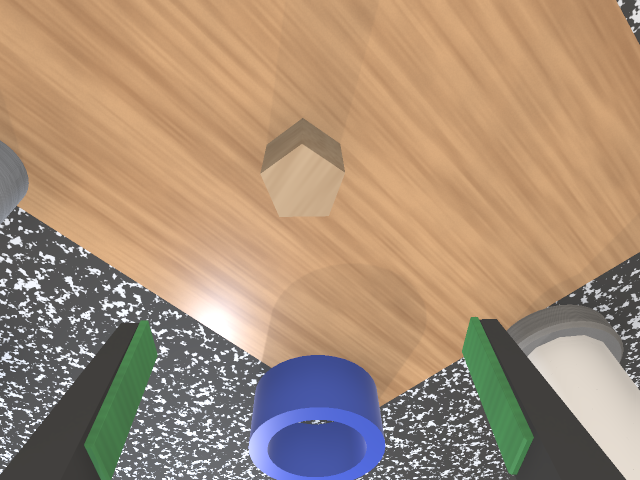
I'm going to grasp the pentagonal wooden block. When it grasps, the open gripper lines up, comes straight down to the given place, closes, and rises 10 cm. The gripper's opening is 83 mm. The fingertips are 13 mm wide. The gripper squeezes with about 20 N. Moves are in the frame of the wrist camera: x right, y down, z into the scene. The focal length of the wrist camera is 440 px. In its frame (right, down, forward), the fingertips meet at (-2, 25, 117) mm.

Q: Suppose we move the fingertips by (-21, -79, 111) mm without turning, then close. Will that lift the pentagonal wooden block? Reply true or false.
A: false

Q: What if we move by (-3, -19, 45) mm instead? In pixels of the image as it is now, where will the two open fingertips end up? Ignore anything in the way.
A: (192, 257) and (417, 256)

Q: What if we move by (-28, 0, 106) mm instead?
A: (177, 290) and (341, 289)

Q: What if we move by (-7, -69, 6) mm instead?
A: (136, 85) and (432, 86)
